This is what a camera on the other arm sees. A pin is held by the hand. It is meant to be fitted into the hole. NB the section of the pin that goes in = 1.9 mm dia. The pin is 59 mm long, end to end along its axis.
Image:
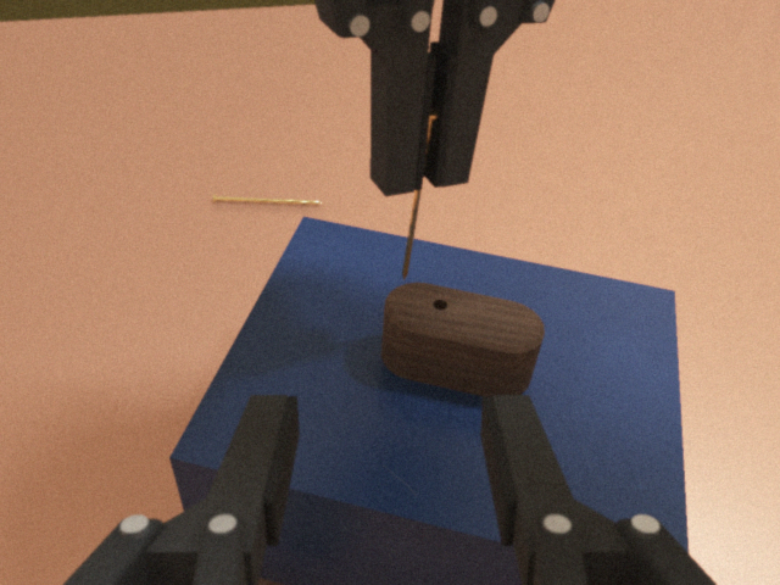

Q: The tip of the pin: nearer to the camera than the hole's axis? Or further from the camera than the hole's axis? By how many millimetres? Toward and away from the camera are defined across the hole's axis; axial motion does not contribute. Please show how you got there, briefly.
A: Tip at (403, 280), hole at (440, 304)
Gap along the axis ≈ 2.4 mm
Pushed straight in, it lands at (403, 285)
Its miss has a component of 14.8 px further from the camera
Scale that way ≈ 2.2 px/mm
Offset = 14.8 / 2.2 = 6.7 mm
=> Further, 6.7 mm

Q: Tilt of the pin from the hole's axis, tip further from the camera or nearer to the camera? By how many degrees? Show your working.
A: If it were straight, the pin would be seen about 48° from end-on
It's seen about 49° from end-on
Its tail end leans 49 - 48 = 1° further from the camera, so its tip points nearer to the camera
=> Nearer, 1 degree

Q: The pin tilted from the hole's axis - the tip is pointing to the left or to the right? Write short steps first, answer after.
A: Tip at (403, 280)
50 mm back along its center line: (426, 141)
If it were straight, that would be at (416, 142)
The difference has a component of 9.0 px to the right
At about 3.73 px/mm, that's 9.0 / 3.73 = 2.4 mm
Its tail end leans asin(2.4 / 50) = 3° that way, so its tip points to the left
=> Left

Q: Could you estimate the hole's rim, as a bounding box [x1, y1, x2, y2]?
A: [432, 299, 447, 310]

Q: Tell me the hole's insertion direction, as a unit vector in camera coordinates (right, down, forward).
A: [-0.06, 0.72, 0.69]

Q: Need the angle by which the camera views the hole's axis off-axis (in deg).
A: 46 degrees

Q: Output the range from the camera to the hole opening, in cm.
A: 22.7 cm

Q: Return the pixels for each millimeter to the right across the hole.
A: 3.2

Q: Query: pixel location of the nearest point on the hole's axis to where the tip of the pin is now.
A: (441, 299)
